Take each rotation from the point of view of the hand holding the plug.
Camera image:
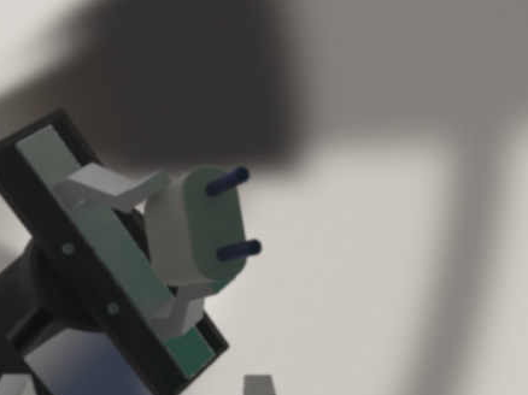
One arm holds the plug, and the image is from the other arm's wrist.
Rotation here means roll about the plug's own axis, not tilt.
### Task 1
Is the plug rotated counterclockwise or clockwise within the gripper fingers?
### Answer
counterclockwise
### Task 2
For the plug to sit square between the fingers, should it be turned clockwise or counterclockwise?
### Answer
clockwise
